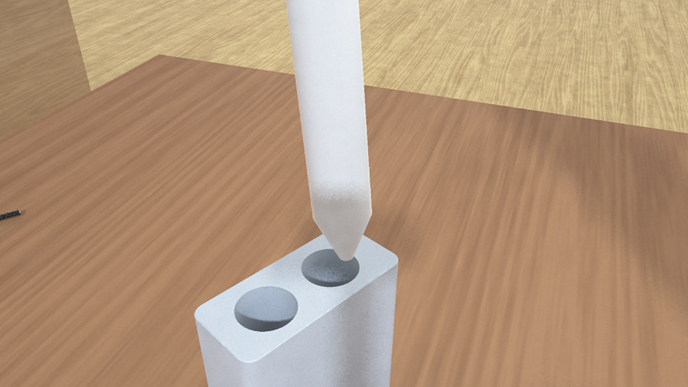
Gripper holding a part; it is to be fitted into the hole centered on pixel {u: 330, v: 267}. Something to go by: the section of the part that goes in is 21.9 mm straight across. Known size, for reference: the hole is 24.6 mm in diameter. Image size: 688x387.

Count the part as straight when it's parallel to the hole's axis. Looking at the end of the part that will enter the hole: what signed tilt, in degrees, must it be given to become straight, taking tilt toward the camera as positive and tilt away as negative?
-3°
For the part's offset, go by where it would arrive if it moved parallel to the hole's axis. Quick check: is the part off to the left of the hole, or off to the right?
It's off to the right.
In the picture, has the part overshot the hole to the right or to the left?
It has overshot to the right.
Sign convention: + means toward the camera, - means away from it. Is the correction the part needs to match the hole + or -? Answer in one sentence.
The correction is -.
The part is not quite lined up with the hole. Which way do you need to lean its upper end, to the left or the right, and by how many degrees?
To the right, 4°
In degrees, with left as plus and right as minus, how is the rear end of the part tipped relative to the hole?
+4°
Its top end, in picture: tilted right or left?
left
